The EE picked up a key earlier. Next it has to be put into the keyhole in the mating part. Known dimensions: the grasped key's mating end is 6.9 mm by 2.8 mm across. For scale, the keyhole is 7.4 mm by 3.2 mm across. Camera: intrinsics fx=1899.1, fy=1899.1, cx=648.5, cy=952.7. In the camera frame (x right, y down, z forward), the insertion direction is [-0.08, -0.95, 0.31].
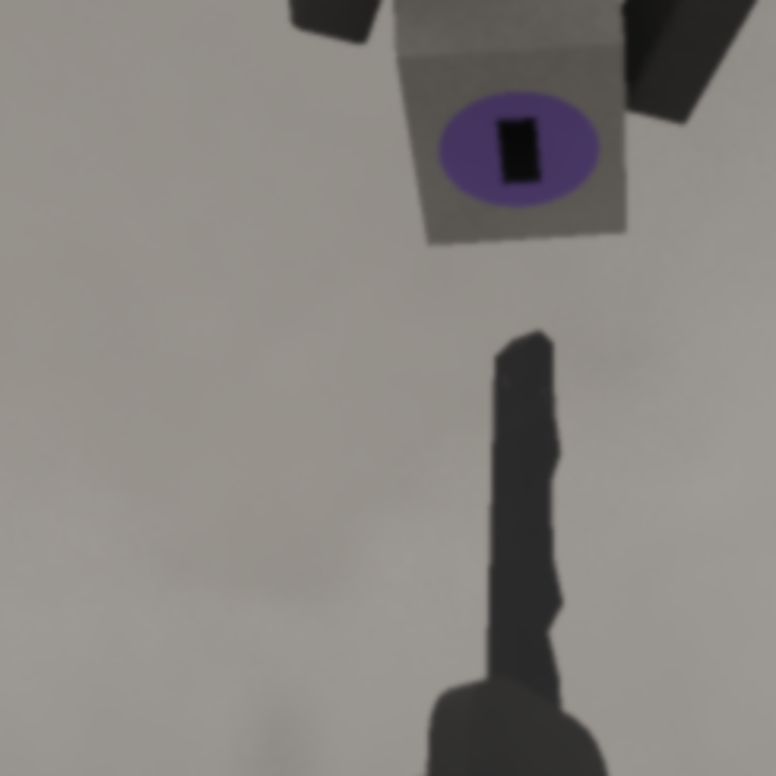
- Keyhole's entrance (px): (519, 151)
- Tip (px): (532, 340)
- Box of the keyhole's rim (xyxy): [495, 116, 541, 184]
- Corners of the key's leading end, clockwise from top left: (511, 339), (539, 329), (553, 341), (525, 351)
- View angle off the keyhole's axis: 49 deg
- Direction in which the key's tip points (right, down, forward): [0.00, -0.96, 0.27]
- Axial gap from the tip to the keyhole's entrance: 11.1 mm
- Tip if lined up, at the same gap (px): (527, 267)
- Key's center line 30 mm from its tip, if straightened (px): (554, 665)
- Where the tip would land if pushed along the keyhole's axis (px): (525, 229)
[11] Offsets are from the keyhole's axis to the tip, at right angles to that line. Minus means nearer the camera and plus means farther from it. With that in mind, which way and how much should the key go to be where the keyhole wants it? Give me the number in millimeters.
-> -9.3 mm
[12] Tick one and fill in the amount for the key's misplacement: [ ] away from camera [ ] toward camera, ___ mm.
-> Away from camera, 9.3 mm
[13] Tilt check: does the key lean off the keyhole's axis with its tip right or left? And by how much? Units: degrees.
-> Right, 4 deg
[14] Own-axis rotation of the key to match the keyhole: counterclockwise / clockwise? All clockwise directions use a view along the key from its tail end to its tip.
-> Clockwise
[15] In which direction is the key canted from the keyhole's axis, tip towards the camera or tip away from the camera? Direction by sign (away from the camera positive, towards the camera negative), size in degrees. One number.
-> -2
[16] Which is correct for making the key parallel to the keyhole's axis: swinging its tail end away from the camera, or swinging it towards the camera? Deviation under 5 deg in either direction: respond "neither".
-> neither
